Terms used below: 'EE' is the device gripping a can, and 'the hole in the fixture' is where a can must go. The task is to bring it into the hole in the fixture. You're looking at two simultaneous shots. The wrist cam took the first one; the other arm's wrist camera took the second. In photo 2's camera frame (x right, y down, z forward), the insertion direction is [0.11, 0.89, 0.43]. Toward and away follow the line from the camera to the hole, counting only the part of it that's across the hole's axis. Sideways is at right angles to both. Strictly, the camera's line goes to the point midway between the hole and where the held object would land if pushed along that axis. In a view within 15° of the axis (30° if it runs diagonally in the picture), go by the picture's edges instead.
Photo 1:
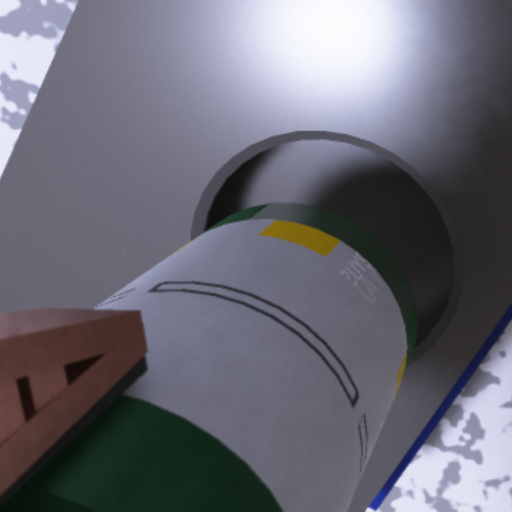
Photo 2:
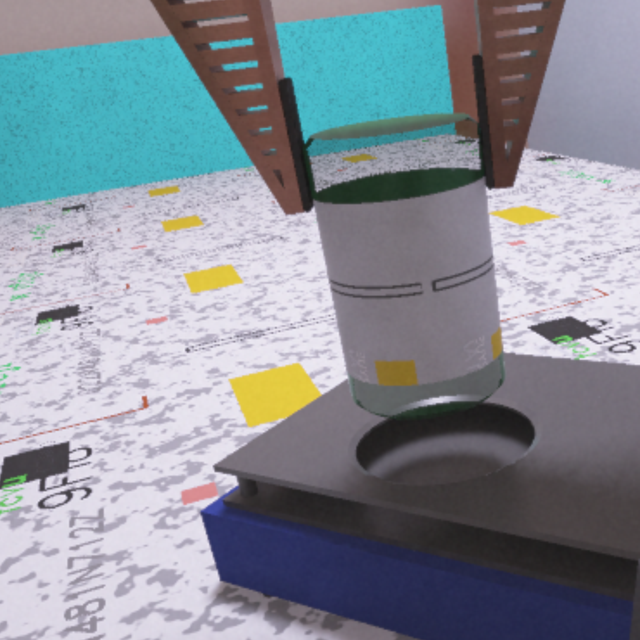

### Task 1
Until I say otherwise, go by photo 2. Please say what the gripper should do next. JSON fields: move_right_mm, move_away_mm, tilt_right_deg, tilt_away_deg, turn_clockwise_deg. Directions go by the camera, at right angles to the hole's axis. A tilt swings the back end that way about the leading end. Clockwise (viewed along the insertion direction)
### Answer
{"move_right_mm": 2.3, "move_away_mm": 0.7, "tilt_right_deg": 0, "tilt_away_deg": 0, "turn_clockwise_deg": 0}
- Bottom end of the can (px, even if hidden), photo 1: (303, 309)
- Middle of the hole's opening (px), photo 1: (327, 264)
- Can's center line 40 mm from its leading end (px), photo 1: (177, 465)
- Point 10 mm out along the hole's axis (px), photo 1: (308, 285)
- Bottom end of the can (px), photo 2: (429, 388)
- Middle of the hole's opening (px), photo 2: (444, 435)
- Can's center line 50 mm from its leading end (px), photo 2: (401, 203)
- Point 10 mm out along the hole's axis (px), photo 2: (440, 403)
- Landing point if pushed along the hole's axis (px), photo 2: (436, 438)
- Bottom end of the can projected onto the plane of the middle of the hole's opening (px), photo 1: (332, 274)
